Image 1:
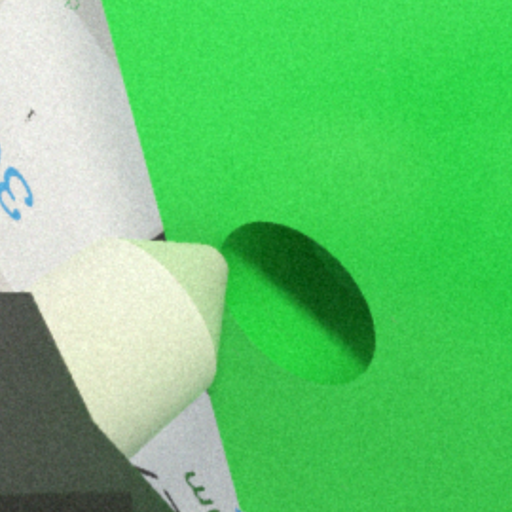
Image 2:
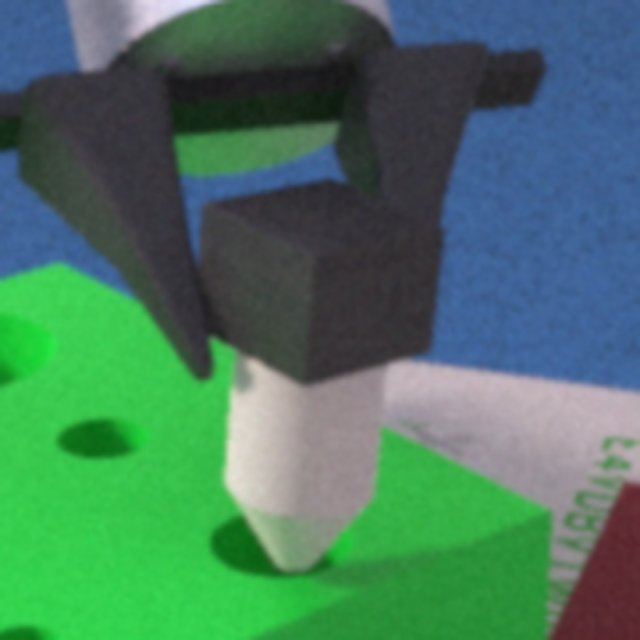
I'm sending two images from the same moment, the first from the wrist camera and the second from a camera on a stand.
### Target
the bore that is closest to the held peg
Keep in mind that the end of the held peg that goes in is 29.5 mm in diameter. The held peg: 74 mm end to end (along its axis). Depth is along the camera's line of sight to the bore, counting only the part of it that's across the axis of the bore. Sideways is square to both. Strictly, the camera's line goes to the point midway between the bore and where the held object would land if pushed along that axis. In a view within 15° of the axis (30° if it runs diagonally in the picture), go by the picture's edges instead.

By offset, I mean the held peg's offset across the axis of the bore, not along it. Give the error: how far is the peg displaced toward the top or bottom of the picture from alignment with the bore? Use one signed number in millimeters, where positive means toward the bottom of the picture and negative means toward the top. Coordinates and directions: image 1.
-13 mm
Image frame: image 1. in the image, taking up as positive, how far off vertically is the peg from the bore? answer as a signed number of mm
+13 mm
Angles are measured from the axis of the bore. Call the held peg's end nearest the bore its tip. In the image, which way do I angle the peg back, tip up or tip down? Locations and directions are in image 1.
Tip down
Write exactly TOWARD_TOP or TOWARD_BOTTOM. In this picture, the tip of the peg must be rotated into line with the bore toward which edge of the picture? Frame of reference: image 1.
TOWARD_BOTTOM
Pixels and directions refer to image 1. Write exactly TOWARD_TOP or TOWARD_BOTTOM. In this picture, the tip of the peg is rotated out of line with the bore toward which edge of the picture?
TOWARD_TOP
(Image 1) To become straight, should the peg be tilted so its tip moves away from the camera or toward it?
It should be tilted so its tip moves away from the camera.
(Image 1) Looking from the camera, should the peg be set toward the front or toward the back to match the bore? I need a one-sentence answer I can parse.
It should be set toward the front.
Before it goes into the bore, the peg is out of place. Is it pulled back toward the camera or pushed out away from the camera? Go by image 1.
Pushed out
